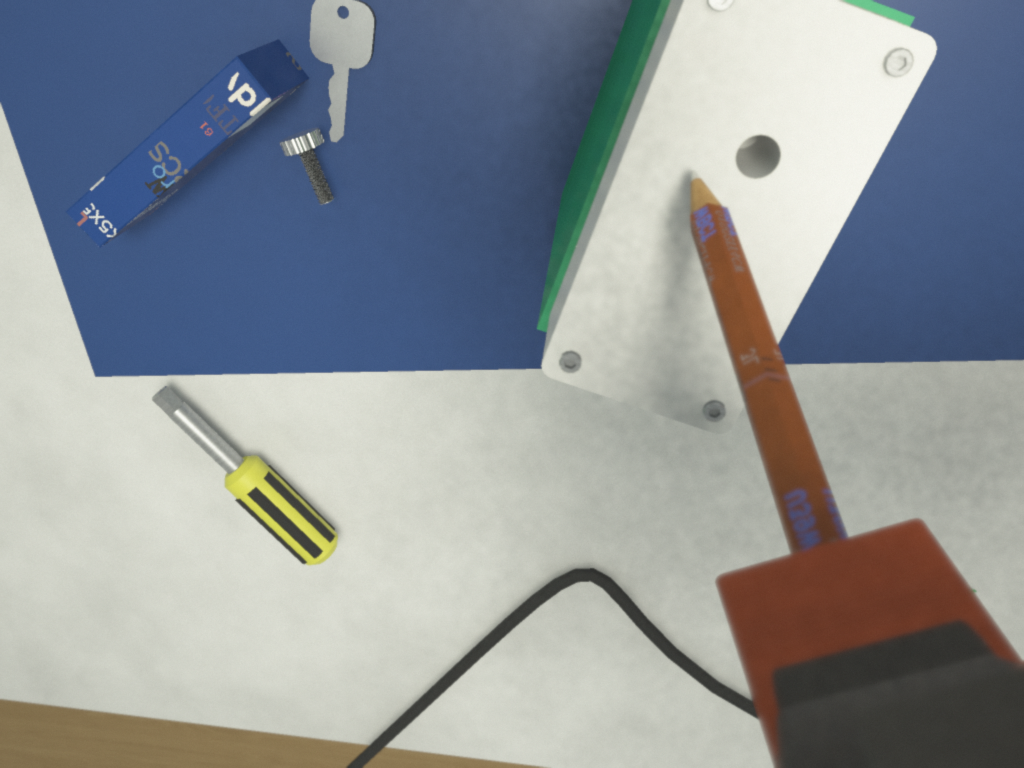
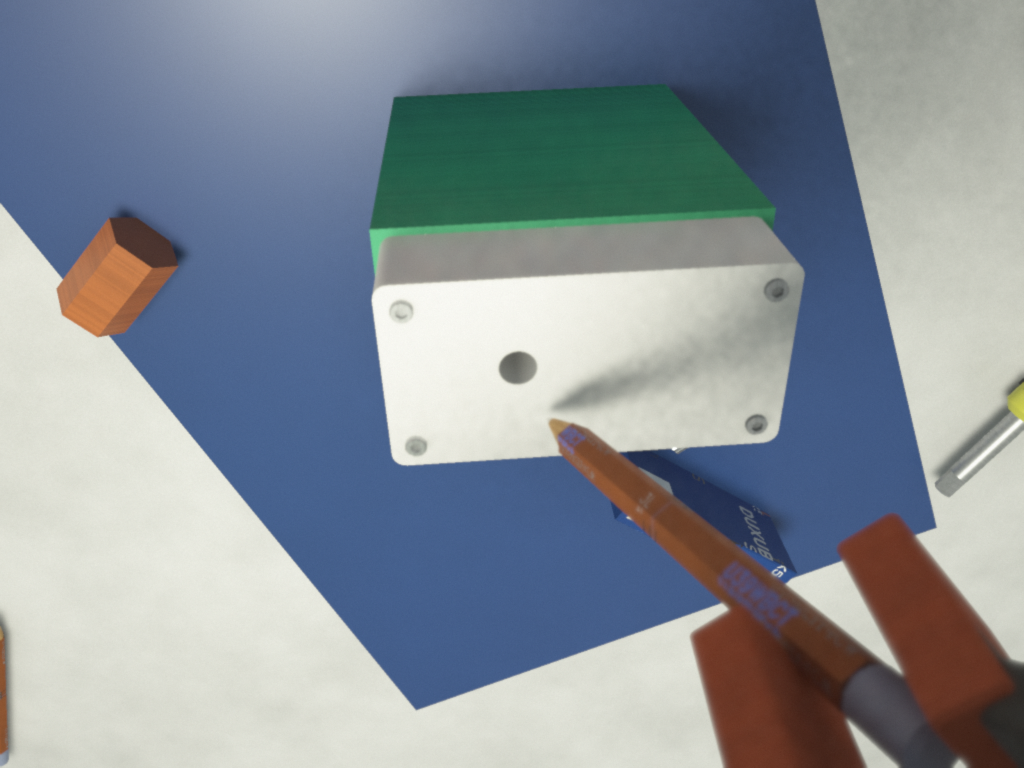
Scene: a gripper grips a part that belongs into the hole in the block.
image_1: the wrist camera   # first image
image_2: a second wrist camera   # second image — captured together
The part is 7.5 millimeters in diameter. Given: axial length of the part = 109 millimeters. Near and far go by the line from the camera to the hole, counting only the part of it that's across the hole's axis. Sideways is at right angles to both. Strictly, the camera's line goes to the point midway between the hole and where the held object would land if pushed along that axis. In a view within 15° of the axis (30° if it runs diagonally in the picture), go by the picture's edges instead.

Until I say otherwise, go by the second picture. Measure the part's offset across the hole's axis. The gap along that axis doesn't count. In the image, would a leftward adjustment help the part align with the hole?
Yes
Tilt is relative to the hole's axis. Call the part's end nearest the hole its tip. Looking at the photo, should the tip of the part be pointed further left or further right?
It should be pointed further right.
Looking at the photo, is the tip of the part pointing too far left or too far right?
It's pointing too far left.
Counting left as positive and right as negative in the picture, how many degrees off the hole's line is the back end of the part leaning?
-17°
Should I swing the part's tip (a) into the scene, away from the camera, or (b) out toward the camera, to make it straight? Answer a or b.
b
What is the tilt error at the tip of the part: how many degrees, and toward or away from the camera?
13° away from the camera
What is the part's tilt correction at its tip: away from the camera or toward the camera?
The tip needs 13° toward the camera.
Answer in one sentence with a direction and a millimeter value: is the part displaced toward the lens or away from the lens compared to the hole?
It is displaced 11.3 mm away from the lens.
